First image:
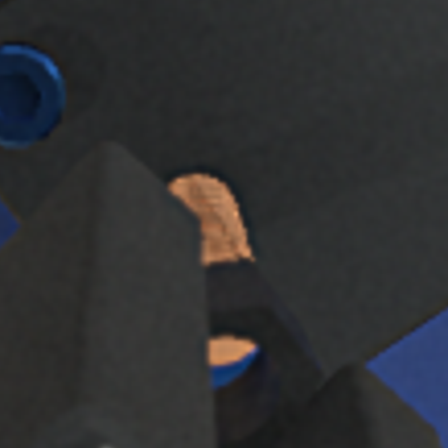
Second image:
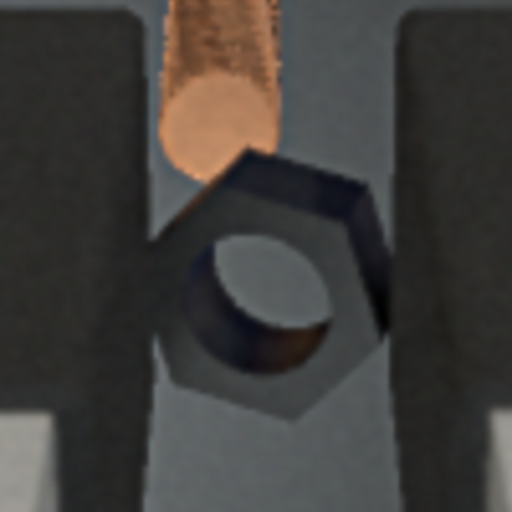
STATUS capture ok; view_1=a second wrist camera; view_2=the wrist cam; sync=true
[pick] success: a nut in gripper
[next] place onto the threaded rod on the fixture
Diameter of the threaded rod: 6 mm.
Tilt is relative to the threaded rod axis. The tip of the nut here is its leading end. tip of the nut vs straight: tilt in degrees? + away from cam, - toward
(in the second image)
+4.4°
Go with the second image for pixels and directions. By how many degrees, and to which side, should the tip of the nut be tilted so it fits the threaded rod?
14.6° to the left
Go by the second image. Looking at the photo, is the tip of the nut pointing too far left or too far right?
It's pointing too far right.
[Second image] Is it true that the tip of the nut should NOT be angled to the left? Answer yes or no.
no
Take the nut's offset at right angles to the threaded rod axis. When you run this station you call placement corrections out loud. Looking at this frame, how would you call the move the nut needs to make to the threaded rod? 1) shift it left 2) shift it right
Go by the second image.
1
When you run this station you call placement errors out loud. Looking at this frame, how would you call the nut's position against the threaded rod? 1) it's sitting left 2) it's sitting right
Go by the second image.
2
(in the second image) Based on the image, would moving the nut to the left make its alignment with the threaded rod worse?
No
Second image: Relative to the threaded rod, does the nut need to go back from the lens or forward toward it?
Forward toward the lens, 0.8 mm.
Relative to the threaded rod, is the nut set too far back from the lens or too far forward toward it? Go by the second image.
Too far back from the lens, 0.8 mm.
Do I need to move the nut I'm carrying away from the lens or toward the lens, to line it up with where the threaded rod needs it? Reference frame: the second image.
I need to move it toward the lens.
